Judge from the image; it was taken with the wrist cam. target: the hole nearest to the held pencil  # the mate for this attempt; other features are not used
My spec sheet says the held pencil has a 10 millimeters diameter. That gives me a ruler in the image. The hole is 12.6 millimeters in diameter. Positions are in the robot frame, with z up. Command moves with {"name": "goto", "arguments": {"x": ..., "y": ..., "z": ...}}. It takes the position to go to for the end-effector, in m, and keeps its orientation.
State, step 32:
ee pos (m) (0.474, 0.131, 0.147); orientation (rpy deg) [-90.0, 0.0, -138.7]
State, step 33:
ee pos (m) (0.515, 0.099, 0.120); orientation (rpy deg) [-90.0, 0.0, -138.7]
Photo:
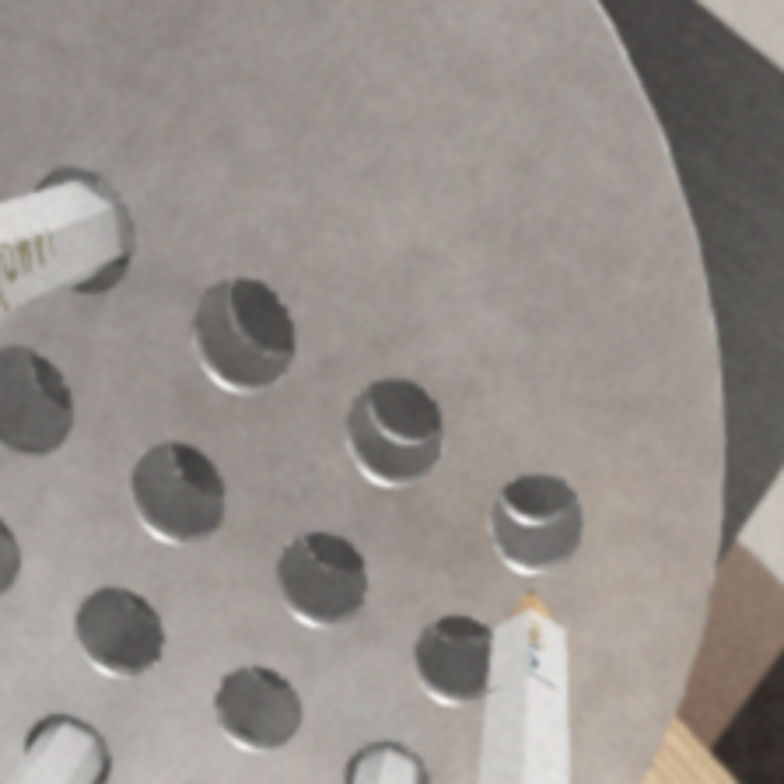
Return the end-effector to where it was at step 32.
{"name": "goto", "arguments": {"x": 0.474, "y": 0.131, "z": 0.147}}
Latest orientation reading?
[-90.0, 0.0, -138.7]
